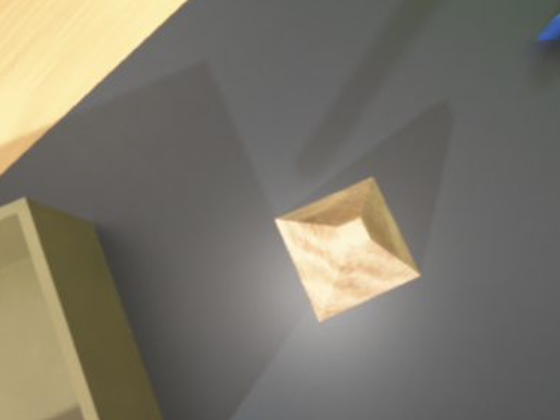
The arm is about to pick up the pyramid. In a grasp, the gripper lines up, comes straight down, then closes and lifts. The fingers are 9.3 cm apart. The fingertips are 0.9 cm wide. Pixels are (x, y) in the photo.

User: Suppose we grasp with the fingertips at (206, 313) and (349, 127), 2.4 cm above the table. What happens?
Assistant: The fingers miss it, and close on air.
